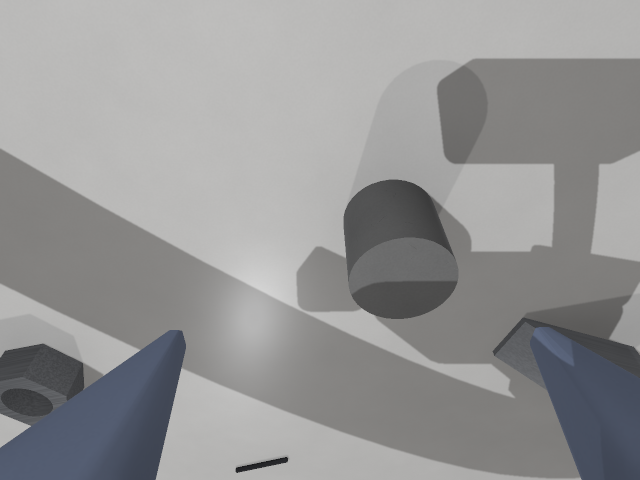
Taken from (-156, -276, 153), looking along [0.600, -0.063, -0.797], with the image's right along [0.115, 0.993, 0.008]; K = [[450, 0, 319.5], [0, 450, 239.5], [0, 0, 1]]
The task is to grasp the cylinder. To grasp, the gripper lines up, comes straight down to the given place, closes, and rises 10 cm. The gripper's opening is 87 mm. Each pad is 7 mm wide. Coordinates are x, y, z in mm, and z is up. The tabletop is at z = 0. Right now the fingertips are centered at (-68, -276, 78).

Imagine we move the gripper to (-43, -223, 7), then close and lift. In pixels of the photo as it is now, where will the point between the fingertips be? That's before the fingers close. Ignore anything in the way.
(479, 229)

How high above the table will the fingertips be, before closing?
7 mm

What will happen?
A finger hits the cylinder on the way in.

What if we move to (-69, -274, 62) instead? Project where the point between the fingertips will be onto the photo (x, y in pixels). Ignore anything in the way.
(359, 290)

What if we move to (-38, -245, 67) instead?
(462, 367)

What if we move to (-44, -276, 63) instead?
(359, 350)

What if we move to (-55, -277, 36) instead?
(348, 266)
